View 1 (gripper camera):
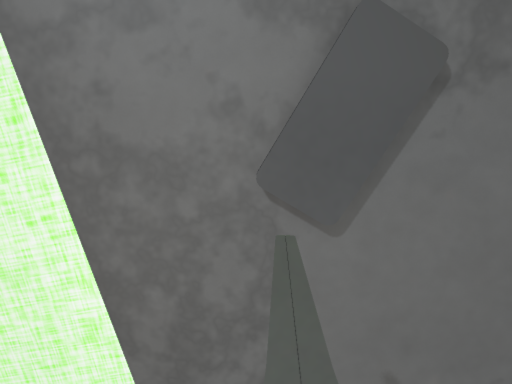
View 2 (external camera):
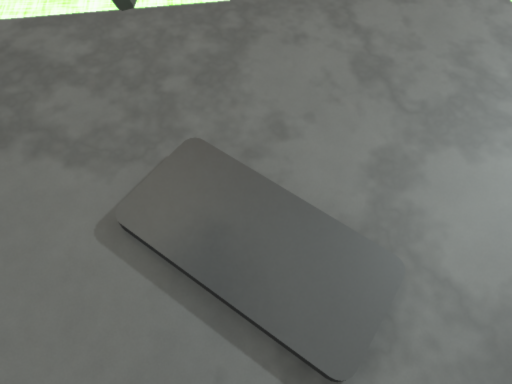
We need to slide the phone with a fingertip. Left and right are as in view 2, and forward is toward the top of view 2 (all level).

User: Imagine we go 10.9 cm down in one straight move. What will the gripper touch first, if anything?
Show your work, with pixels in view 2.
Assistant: Path of the gripper's tip: (130, 4) to (174, 164)
Height above the table: 10.9 cm to -0.1 cm
After 9.9 cm, a finger hits the phone at (167, 157).
Answer: The phone
